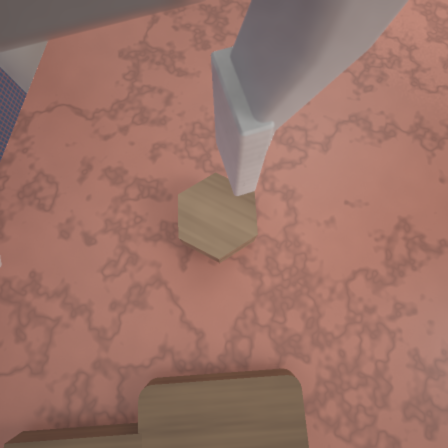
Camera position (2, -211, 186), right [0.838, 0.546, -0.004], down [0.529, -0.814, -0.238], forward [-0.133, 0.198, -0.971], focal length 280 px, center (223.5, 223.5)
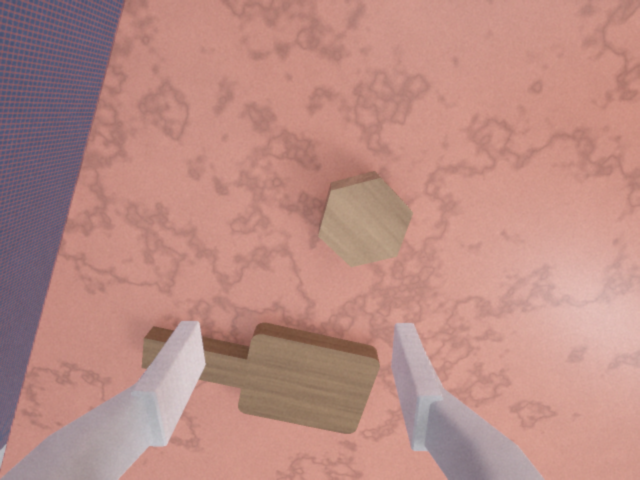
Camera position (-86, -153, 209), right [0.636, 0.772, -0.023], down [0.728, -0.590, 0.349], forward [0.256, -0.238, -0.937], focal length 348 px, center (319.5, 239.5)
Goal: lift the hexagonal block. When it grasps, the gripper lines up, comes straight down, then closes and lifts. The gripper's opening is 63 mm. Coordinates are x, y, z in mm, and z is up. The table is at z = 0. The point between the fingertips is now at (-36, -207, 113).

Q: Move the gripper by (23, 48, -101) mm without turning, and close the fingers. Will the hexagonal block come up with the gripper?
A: No.

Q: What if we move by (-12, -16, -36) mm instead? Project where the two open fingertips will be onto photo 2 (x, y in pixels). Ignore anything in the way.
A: (185, 291) and (331, 293)

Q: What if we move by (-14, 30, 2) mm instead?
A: (235, 264) and (449, 266)
